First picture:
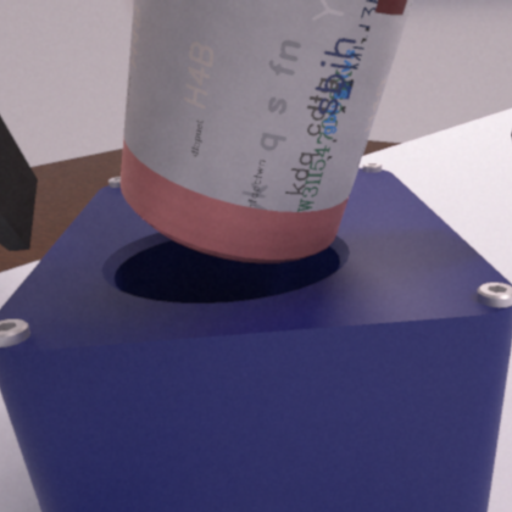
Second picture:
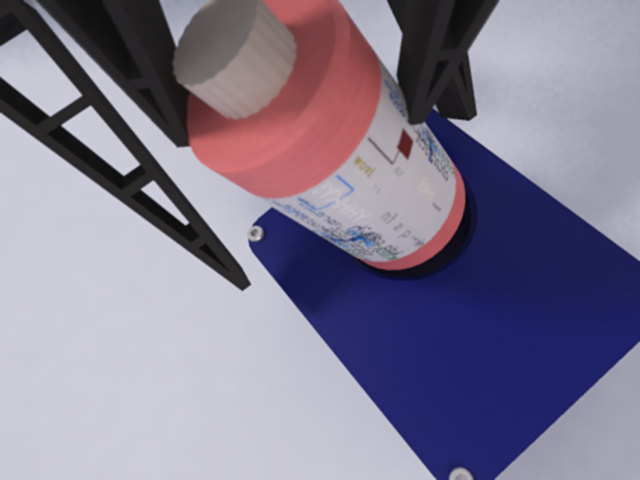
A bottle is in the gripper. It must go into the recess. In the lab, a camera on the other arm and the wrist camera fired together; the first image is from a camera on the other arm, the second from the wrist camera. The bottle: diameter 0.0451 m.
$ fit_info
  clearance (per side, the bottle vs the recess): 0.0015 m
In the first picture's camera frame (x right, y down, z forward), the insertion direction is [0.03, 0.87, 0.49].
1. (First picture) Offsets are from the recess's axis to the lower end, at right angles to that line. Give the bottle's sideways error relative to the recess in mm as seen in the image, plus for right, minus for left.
+1.8 mm

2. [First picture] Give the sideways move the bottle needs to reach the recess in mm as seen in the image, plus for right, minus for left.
-1.8 mm

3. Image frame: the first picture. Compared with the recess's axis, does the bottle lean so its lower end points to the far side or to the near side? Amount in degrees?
far side, 11.8°

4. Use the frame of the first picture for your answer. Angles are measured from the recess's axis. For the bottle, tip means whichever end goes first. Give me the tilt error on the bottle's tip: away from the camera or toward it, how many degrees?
Away from the camera, 11.8°

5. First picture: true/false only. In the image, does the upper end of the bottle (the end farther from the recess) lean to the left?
false
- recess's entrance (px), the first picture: (228, 254)
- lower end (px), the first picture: (231, 209)
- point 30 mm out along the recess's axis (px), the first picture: (211, 102)
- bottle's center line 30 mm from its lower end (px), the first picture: (262, 58)
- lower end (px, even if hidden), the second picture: (401, 208)
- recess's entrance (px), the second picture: (403, 213)
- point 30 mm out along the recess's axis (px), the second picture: (396, 170)
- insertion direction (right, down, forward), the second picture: [0.23, 0.39, 0.89]
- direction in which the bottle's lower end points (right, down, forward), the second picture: [0.54, 0.31, 0.78]
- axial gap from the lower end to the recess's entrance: 0.0090 m
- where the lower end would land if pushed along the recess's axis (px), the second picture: (403, 220)
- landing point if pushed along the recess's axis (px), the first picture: (236, 250)
